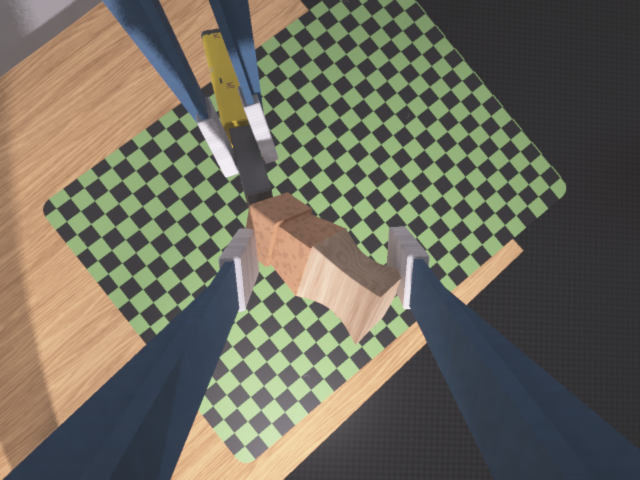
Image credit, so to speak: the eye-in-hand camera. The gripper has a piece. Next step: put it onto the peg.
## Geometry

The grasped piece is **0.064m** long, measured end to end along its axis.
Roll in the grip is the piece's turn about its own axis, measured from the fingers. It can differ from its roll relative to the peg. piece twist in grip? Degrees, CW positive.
+22.9°
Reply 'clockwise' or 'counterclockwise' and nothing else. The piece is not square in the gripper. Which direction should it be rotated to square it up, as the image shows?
counterclockwise
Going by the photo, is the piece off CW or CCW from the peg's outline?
It's off 23.8° CW.
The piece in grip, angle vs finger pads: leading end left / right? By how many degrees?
47.5° left
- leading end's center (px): [265, 219]
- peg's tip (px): [260, 201]
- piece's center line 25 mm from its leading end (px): [306, 250]
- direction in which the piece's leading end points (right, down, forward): [-0.74, -0.54, 0.39]
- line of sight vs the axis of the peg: 48.2°
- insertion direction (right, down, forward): [-0.29, -0.79, 0.53]
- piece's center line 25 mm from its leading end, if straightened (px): [278, 266]
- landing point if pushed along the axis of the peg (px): [260, 201]
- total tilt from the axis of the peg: 31.1°
